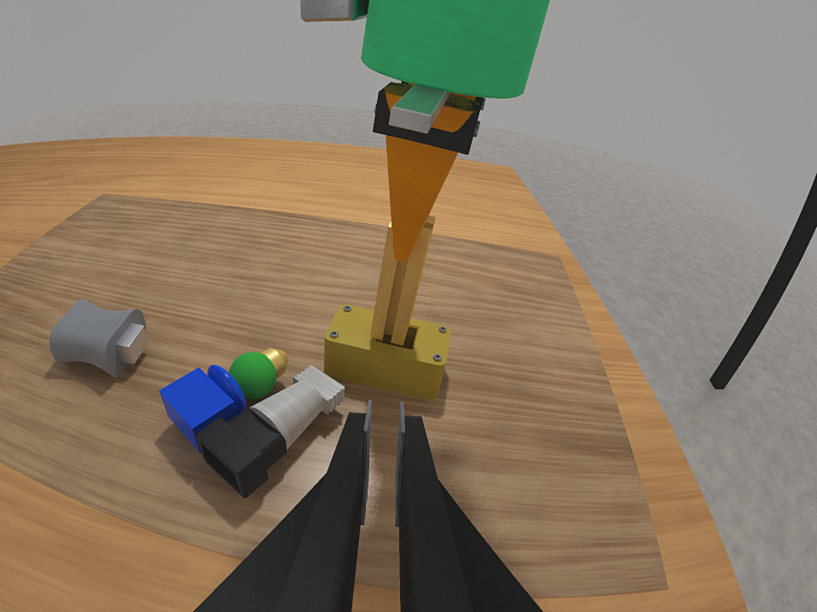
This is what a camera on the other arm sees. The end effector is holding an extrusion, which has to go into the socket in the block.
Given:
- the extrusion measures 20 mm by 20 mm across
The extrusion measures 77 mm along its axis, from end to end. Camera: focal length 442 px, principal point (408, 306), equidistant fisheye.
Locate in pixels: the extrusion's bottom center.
(390, 329)
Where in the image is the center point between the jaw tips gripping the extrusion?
(406, 244)
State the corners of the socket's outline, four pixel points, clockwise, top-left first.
(385, 320), (417, 327), (412, 348), (377, 340)
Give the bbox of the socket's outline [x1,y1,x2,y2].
[377, 320, 417, 348]
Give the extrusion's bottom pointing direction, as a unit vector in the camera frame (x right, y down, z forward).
[-0.17, 0.72, 0.67]
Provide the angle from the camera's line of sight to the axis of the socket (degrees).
51
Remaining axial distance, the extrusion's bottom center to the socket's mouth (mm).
3 mm
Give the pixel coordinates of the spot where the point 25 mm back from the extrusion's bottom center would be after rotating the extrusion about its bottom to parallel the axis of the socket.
(395, 295)
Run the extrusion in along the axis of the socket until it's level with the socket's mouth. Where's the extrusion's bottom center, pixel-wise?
(389, 333)
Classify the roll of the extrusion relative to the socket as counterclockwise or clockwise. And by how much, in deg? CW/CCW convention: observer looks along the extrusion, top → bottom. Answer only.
1 deg clockwise
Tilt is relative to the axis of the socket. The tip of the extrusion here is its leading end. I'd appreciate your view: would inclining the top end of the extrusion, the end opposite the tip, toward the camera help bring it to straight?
No
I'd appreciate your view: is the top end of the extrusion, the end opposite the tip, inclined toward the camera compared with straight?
Yes
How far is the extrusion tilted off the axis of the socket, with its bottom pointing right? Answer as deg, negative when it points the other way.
-2
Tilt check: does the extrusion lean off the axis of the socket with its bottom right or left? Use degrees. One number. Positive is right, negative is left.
-2
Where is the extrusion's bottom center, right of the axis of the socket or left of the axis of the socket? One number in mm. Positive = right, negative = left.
-5
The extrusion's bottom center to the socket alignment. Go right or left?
Right
